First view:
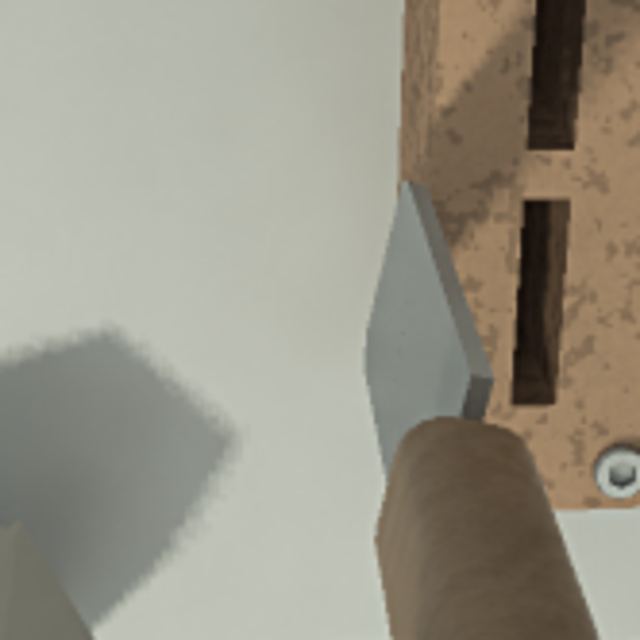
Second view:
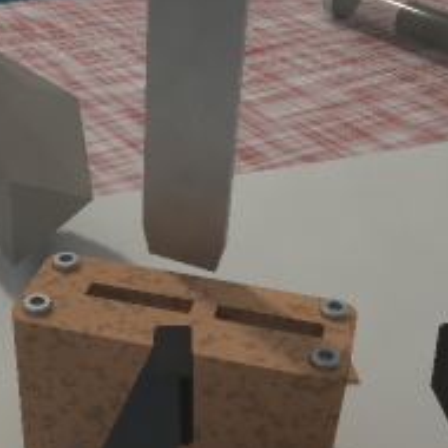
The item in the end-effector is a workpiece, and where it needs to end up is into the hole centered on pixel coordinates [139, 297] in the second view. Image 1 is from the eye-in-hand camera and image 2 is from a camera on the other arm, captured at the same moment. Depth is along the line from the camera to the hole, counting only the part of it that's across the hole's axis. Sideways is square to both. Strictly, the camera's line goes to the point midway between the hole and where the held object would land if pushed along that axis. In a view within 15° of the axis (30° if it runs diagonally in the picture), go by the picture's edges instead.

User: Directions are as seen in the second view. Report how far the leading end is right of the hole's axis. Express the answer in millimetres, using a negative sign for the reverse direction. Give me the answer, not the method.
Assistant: 10.0

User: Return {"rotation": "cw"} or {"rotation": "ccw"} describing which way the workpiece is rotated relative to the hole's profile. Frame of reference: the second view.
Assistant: {"rotation": "cw"}

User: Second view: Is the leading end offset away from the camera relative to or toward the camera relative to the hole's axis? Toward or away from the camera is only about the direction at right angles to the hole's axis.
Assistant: Away

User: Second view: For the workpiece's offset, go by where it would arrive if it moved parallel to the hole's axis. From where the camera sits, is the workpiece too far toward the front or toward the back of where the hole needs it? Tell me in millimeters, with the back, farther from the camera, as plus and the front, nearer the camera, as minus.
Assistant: +16.2 mm

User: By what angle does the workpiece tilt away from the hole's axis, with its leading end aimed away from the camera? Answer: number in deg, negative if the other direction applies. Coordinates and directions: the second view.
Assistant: 0
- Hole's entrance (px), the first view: [539, 304]
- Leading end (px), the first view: [388, 257]
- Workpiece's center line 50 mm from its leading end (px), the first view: [429, 411]
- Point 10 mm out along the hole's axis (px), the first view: [552, 332]
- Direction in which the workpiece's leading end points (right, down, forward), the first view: [-0.01, -0.47, 0.88]
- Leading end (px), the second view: [182, 261]
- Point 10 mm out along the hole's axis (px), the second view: [140, 261]
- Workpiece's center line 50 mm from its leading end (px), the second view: [193, 64]
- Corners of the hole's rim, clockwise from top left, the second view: [91, 282], [194, 300], [189, 314], [84, 294]
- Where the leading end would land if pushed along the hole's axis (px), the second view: [182, 262]
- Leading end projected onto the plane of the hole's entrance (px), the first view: [388, 256]
